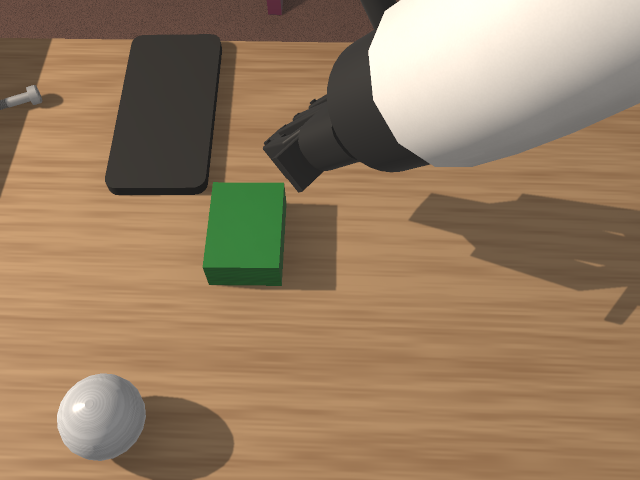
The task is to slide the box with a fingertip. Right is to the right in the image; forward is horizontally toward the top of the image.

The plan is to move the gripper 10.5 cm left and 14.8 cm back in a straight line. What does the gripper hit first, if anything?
Nothing
